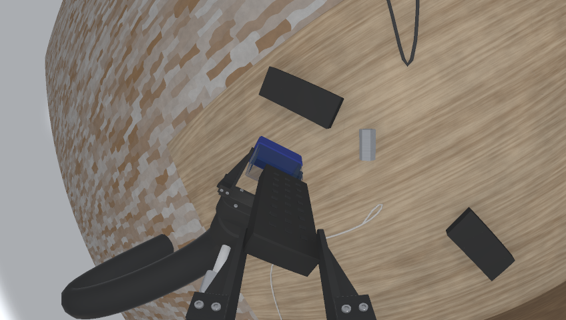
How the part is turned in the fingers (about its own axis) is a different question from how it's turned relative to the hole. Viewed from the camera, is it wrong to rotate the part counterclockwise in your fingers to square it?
No
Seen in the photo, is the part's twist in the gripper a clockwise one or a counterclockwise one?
It's a clockwise twist.
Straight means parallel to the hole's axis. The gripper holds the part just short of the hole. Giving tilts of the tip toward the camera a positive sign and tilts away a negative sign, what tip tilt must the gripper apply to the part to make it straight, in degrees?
+4.3°
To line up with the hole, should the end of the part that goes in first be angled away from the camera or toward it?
toward
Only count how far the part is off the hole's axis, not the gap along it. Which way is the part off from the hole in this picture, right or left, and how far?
Right, 9.6 mm
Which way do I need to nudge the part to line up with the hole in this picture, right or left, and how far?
Left, 9.6 mm
